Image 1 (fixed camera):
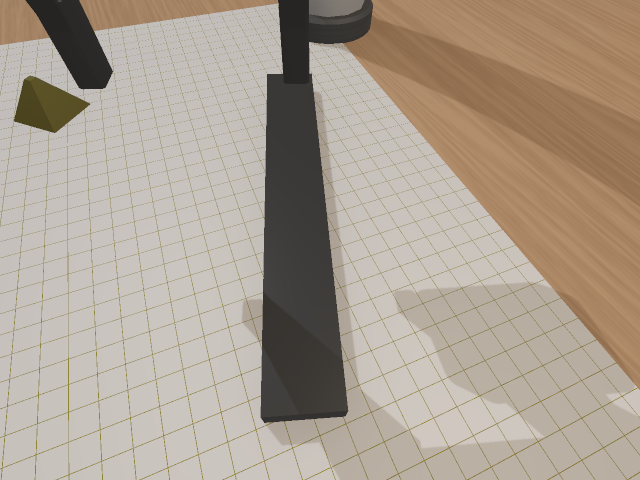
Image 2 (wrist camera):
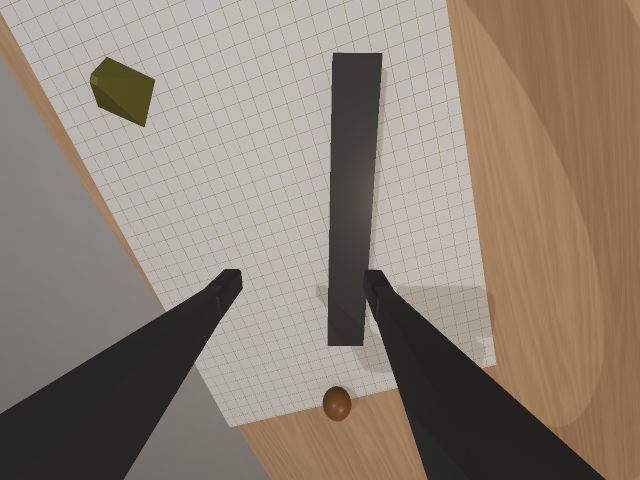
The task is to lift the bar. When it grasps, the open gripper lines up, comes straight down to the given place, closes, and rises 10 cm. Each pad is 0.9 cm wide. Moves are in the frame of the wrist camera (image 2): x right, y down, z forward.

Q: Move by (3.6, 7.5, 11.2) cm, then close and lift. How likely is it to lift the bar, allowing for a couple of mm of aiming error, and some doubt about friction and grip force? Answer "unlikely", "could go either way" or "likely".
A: likely

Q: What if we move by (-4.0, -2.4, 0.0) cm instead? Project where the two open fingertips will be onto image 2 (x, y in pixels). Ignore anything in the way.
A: (168, 234) and (289, 234)

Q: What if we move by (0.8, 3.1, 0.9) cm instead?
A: (261, 329) and (374, 330)

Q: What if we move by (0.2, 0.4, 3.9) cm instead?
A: (263, 275) and (355, 275)

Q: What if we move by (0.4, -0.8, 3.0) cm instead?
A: (262, 259) and (360, 260)

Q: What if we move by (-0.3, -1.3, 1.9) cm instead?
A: (247, 253) and (352, 253)

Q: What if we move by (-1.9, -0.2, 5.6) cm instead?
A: (242, 265) and (326, 265)

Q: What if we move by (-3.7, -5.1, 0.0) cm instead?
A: (172, 185) and (293, 185)
